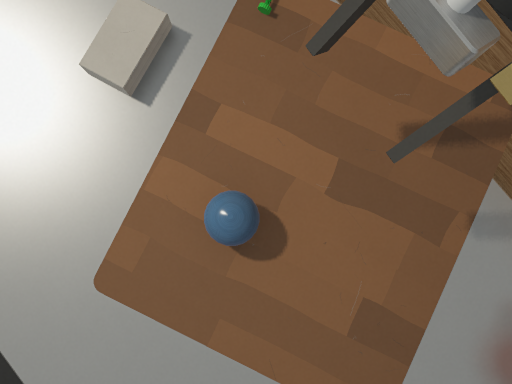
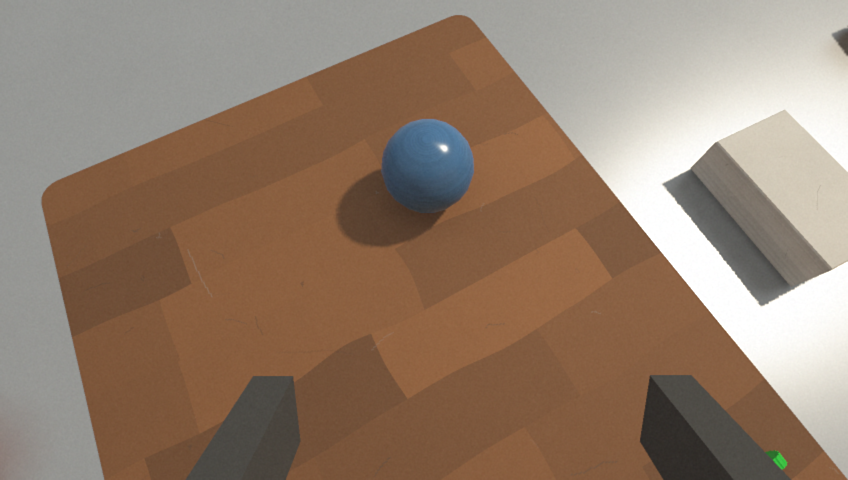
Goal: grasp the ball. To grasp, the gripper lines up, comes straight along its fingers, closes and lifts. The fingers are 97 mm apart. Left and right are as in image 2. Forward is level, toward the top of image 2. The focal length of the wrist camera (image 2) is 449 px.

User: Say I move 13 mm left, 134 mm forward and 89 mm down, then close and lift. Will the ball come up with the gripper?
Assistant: Yes

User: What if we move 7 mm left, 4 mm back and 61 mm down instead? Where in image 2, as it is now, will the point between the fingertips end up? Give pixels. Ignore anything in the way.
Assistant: (441, 425)

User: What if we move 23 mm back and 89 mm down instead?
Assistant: (456, 470)

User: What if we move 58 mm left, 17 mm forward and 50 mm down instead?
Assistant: (312, 367)

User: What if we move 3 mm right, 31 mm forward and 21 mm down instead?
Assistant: (471, 316)
